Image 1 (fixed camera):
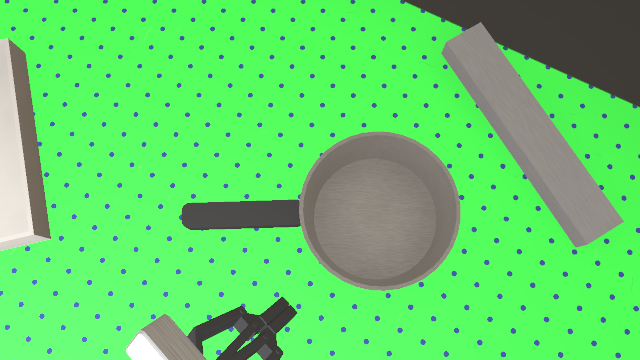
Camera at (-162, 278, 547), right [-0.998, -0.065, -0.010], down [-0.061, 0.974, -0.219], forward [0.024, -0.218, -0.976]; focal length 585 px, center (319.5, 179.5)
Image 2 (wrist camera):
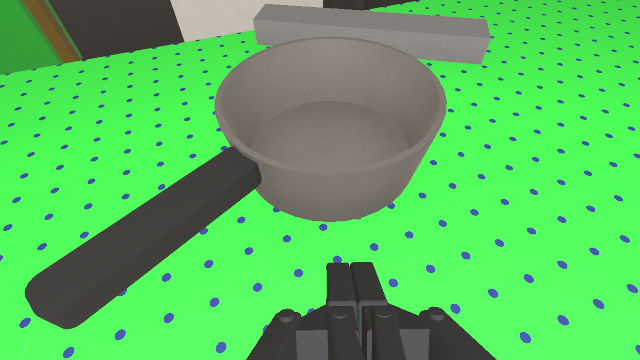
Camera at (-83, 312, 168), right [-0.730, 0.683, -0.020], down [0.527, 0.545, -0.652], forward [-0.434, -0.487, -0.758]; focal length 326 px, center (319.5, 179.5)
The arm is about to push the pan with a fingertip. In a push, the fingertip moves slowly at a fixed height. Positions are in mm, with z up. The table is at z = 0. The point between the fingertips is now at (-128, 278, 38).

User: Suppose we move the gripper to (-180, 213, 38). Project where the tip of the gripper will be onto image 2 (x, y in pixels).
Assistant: (330, 145)

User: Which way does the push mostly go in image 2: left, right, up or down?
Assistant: up

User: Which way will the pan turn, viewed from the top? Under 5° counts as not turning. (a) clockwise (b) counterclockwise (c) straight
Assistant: c

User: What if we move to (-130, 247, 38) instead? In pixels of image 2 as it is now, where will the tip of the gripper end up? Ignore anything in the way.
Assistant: (302, 233)

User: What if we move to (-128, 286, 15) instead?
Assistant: (359, 316)

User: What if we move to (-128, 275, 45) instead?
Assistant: (343, 270)

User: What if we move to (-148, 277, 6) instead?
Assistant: (372, 281)
